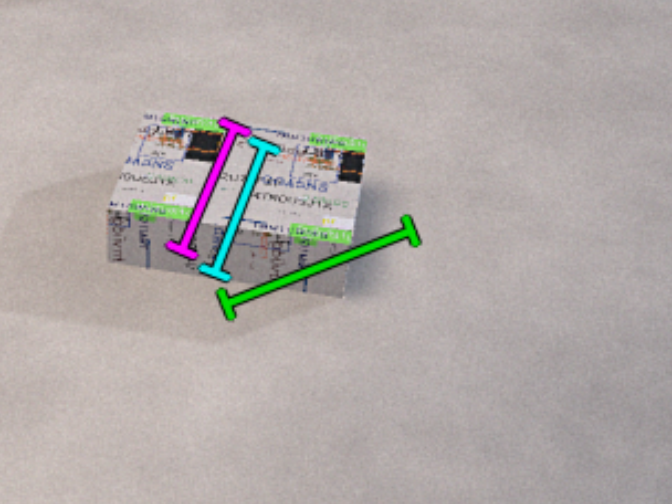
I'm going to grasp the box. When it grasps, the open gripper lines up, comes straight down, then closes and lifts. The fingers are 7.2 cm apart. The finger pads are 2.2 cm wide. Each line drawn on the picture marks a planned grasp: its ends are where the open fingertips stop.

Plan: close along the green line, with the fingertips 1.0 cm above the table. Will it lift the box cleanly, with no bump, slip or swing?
No
